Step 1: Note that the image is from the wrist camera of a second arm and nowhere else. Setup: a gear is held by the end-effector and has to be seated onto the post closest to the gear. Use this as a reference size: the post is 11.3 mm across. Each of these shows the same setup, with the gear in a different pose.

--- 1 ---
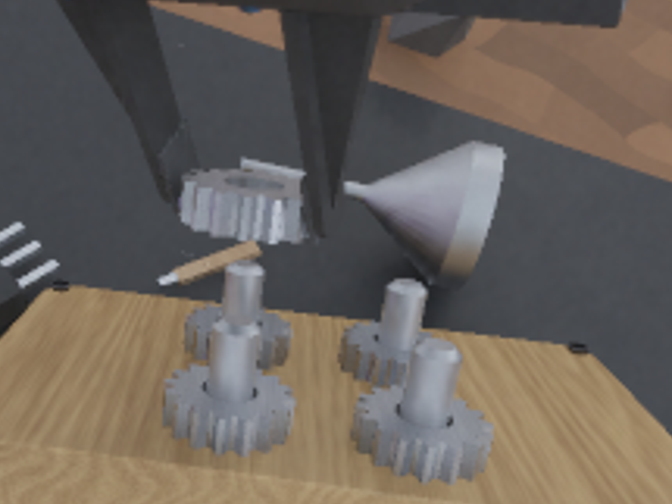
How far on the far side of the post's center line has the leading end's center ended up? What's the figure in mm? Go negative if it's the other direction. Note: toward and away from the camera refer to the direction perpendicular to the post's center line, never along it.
0.0
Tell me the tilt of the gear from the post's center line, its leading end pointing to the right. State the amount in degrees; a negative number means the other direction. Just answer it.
0
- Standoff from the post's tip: 23.1 mm

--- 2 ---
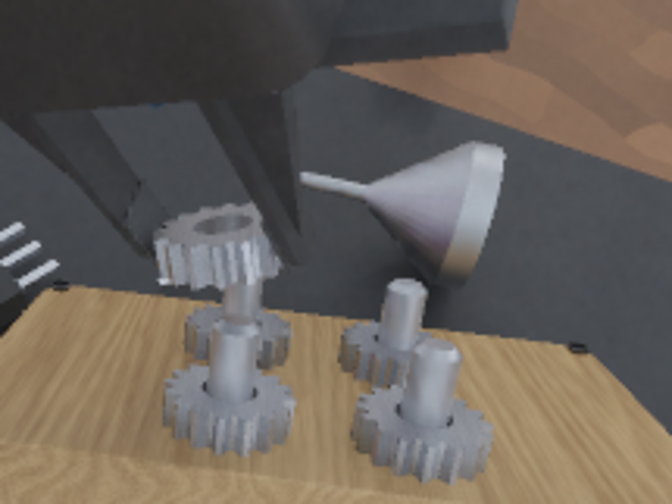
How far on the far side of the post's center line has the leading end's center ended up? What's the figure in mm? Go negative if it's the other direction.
-0.5
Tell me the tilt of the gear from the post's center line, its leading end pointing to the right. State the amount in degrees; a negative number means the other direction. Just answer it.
+13
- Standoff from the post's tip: 13.7 mm

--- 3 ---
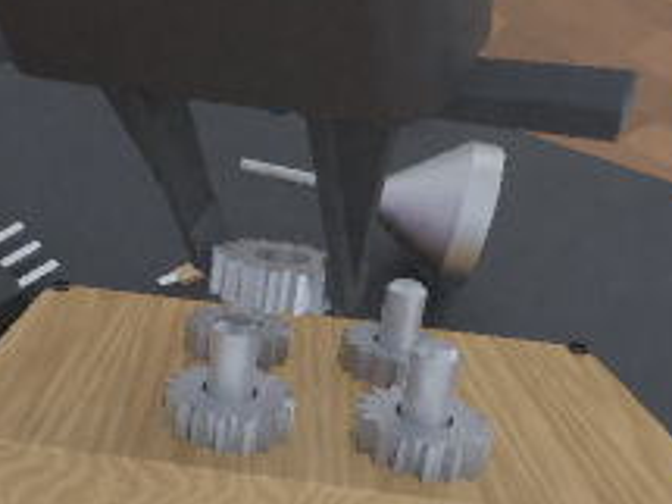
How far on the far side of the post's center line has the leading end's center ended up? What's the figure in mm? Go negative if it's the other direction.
+3.8
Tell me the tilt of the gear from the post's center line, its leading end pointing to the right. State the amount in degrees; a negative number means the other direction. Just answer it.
0
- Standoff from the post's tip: 6.2 mm

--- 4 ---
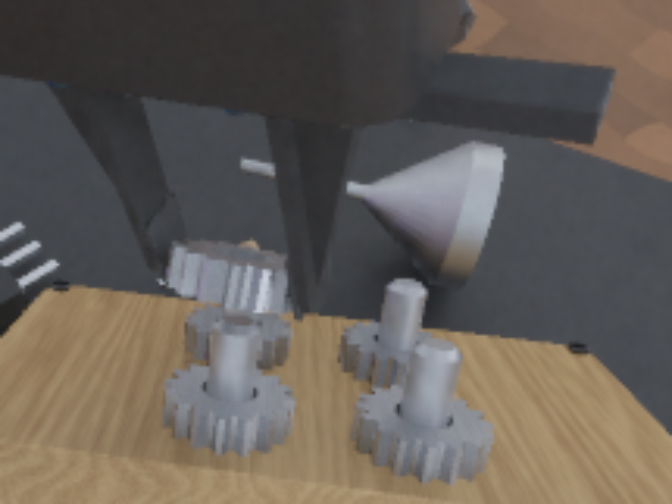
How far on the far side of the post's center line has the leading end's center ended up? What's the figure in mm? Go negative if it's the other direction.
-5.2
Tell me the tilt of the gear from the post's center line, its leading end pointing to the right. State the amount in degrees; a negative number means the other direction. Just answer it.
-4
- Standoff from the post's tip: 7.9 mm

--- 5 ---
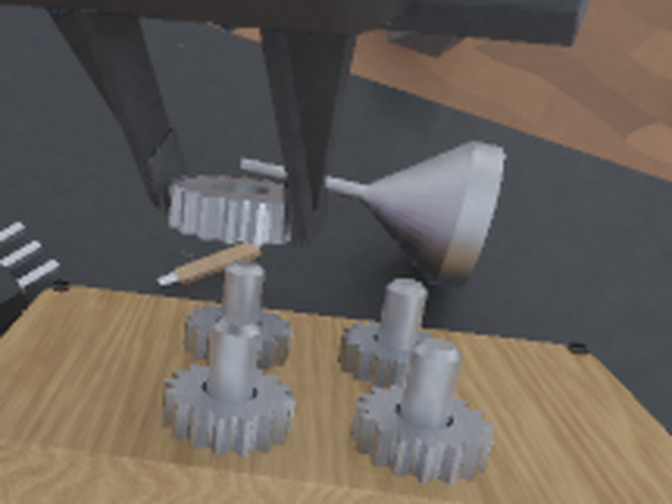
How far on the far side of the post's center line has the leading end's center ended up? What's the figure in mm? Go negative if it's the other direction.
+5.9
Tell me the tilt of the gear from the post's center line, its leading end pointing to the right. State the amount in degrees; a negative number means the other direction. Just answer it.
0
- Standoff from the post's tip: 20.4 mm

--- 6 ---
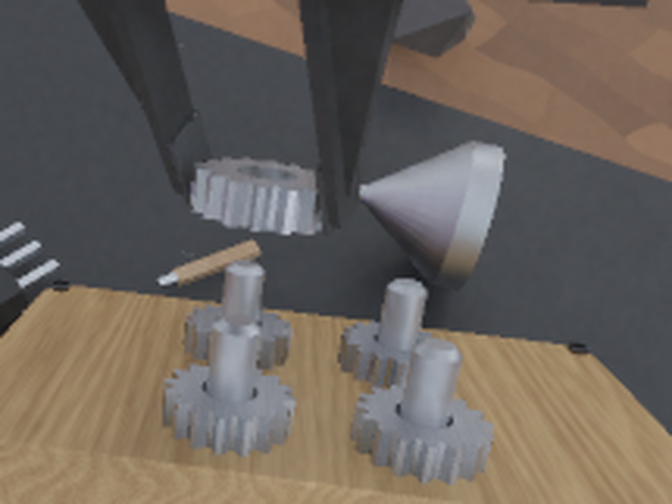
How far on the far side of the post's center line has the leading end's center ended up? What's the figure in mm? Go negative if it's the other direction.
-0.9
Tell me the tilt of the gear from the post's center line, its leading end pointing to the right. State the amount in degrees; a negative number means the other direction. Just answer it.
-2
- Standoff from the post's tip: 25.8 mm

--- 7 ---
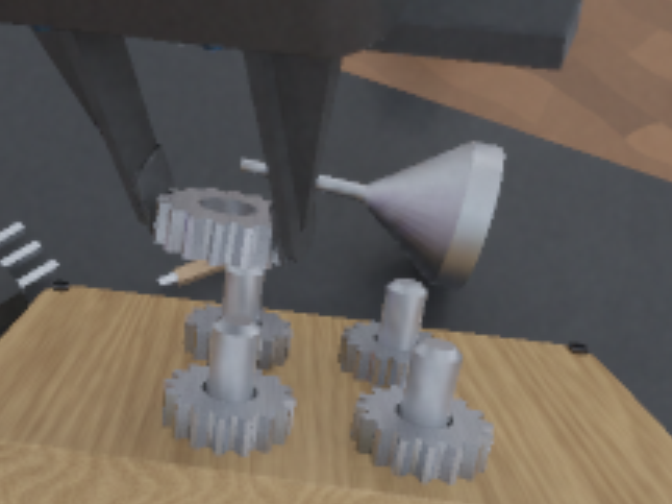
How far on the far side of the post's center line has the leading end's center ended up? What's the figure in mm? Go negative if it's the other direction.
+1.6
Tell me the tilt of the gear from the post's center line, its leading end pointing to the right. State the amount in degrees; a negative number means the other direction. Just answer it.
-3
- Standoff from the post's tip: 17.1 mm
